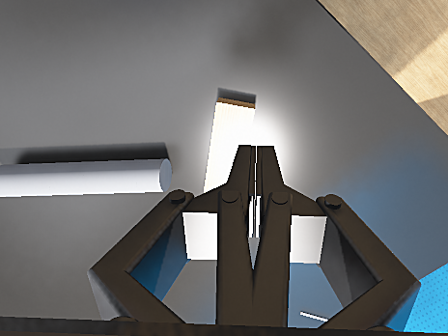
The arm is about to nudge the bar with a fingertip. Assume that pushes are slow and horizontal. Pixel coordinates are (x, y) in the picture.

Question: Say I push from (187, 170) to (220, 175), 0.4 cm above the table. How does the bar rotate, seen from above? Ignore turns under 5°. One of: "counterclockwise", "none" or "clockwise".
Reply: counterclockwise
